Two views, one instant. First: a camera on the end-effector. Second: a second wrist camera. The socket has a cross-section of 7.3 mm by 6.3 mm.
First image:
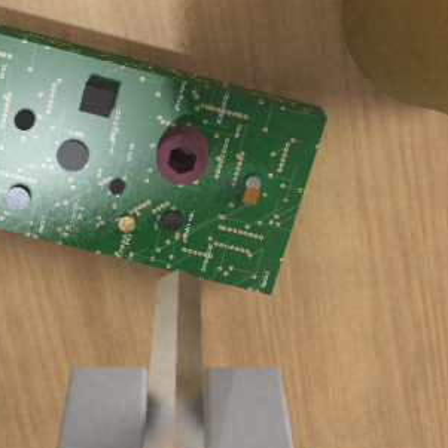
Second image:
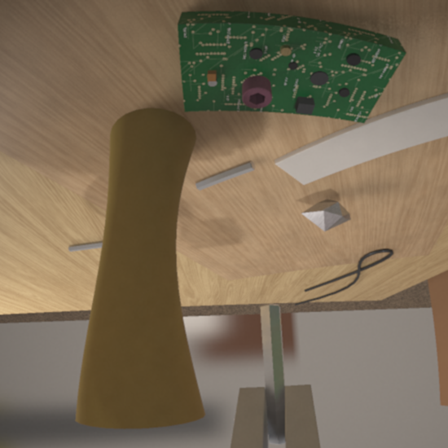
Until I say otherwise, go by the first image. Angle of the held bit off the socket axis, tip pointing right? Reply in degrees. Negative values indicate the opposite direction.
0
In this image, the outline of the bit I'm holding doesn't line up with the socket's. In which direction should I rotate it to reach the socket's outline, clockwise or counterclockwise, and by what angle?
Clockwise, 15°.
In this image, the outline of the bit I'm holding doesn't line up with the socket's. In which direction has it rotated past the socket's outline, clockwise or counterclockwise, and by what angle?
Counterclockwise, 15°.
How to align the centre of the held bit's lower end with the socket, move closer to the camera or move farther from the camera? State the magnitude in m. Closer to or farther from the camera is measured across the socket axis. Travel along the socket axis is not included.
0.0067 m farther
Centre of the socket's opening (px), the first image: (182, 160)
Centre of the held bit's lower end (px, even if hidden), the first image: (178, 290)
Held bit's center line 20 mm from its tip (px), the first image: (176, 361)
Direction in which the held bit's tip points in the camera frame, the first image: [0.01, -0.28, 0.96]
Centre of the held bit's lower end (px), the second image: (270, 305)
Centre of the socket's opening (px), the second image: (257, 98)
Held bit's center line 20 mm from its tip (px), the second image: (274, 368)
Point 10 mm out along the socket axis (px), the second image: (257, 114)
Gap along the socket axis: 0.0866 m
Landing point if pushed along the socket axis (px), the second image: (259, 109)
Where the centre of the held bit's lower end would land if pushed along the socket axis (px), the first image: (182, 133)
